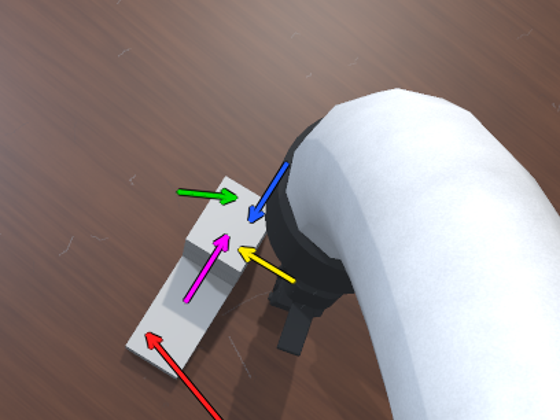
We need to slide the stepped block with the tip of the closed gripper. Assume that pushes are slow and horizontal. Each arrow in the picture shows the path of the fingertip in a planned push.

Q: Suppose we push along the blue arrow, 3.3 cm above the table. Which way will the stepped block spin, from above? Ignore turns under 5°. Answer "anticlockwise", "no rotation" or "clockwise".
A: no rotation
